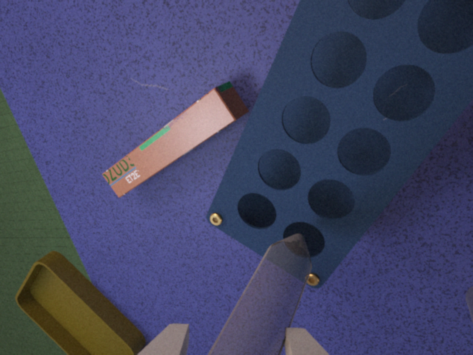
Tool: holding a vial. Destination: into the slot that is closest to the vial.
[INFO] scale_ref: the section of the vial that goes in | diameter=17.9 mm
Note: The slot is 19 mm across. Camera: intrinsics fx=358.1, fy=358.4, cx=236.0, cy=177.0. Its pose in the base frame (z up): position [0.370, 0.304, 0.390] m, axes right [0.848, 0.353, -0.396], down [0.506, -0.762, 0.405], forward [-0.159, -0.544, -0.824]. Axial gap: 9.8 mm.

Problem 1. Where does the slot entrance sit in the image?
(303, 240)

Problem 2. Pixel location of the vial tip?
(299, 238)

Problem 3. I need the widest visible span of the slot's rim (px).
43 px

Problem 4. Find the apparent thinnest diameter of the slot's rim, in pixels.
34 px

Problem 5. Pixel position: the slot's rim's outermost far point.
(296, 255)

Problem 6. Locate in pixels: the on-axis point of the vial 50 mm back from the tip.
(257, 328)

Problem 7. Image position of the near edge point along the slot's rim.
(310, 224)

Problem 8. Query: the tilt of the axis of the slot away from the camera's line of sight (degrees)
37 degrees

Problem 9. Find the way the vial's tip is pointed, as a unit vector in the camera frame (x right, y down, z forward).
[0.40, -0.40, 0.82]

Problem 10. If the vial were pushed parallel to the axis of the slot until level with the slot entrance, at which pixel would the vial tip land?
(304, 226)

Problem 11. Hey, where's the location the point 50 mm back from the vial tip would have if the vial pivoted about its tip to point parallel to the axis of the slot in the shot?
(257, 328)

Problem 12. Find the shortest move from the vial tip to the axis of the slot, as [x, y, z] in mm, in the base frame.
[3.0, -6.9, 0.0]

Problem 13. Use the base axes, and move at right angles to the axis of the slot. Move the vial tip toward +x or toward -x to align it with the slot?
+x

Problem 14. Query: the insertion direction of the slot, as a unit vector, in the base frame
[0.00, 0.00, -1.00]

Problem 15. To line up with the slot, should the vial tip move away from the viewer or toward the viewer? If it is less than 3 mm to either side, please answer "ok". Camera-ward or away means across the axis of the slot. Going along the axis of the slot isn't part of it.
Away

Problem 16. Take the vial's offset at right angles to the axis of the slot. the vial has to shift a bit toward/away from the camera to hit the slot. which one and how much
away, 7 mm

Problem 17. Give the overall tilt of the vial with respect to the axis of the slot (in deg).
0 degrees
